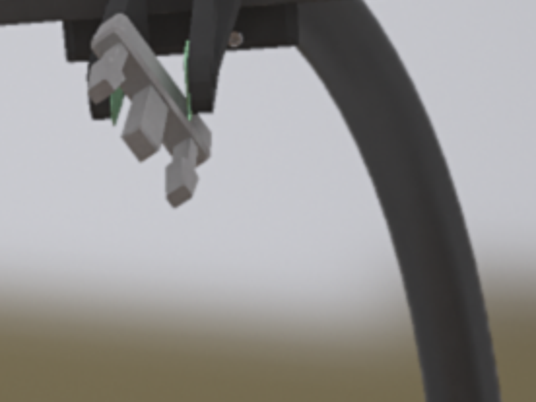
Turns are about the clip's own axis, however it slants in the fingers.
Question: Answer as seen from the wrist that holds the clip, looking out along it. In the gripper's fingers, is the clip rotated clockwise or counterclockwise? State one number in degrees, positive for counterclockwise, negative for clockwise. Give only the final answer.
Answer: -31
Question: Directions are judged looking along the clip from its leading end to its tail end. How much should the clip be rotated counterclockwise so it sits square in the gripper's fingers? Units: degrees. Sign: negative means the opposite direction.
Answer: -31
